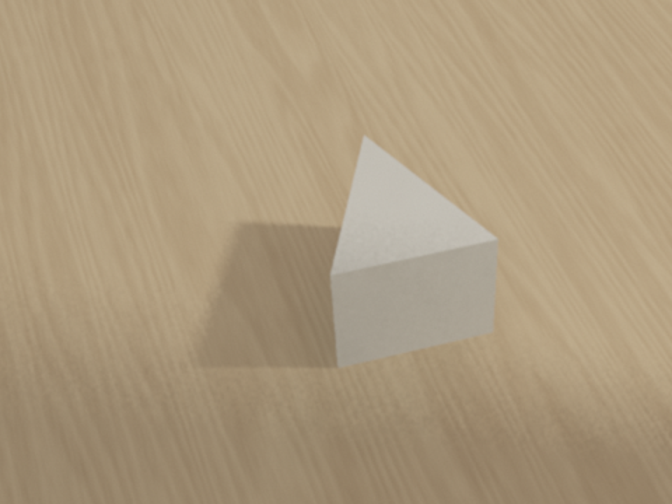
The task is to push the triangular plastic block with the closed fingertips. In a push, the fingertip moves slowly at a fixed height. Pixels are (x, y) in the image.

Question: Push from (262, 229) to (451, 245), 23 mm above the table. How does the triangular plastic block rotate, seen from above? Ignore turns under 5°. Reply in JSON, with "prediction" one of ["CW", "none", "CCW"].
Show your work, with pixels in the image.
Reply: In the image, it goes mostly right.
The center of mass is at (398, 262). Projected to the push's height, it's at (398, 256).
The push's line passes above the center of mass.
Pushing right, above the center of mass, turns it clockwise.
Answer: {"prediction": "CW"}
